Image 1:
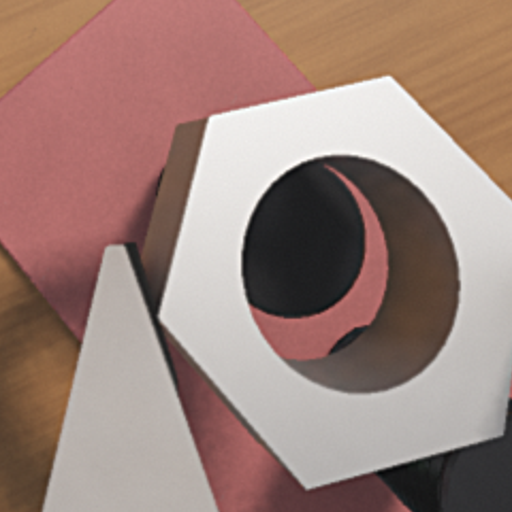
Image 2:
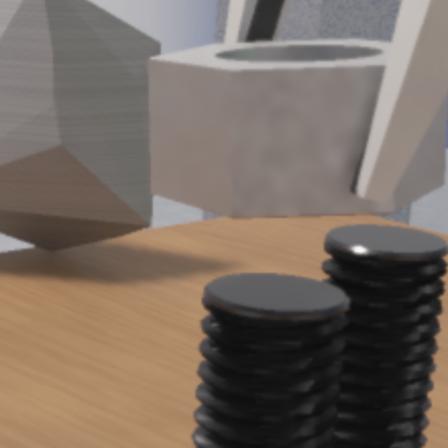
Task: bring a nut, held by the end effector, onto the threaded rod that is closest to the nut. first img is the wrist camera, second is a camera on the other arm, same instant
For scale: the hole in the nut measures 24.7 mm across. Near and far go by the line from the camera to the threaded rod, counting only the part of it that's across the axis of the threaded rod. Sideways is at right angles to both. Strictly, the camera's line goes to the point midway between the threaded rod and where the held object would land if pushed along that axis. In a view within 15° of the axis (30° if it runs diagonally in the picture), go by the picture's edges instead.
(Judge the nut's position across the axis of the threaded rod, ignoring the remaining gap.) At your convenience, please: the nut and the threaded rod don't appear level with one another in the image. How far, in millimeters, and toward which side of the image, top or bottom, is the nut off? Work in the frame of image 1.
Toward the bottom, 2 mm

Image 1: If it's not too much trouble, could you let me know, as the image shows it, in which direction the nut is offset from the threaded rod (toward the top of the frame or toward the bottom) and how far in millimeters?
Toward the bottom of the frame, 2 mm

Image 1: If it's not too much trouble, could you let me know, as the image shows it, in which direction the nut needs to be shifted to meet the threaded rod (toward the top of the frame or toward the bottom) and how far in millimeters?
Toward the top of the frame, 2 mm

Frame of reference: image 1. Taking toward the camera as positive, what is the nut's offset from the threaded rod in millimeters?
4 mm

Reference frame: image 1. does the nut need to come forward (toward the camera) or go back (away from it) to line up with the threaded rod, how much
back, 4 mm

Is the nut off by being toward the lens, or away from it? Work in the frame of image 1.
Toward the lens, 4 mm.

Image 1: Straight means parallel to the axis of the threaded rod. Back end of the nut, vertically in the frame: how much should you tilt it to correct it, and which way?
4.7°, down
